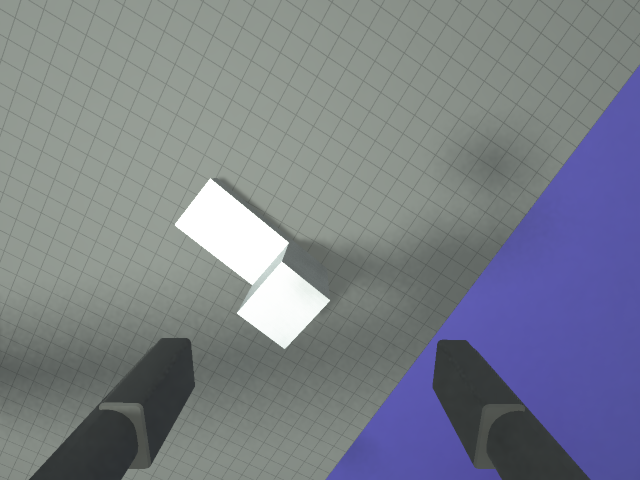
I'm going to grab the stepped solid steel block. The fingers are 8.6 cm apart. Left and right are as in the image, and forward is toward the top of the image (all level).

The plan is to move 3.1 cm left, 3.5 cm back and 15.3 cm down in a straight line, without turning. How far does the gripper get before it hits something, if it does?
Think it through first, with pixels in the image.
Path of the gripper's tip: [314, 364] to [280, 289]
Height above the table: 16.0 cm to 0.7 cm
Nothing is in the way.
Answer: All the way
